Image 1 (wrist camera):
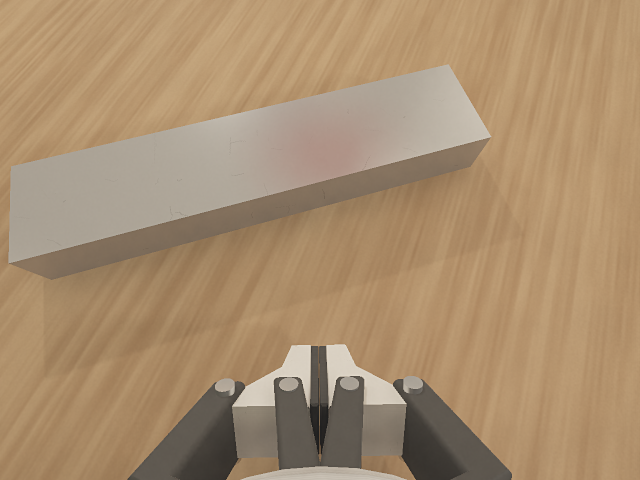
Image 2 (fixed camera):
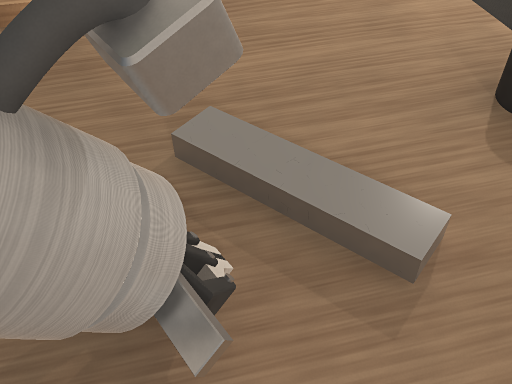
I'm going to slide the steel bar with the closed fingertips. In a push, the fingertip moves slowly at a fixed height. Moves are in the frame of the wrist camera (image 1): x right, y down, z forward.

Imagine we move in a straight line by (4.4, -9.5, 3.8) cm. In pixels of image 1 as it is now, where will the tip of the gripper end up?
(426, 100)

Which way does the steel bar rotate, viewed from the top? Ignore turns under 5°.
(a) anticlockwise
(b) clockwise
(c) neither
a

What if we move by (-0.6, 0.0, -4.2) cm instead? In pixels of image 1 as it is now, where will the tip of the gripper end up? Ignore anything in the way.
(287, 451)
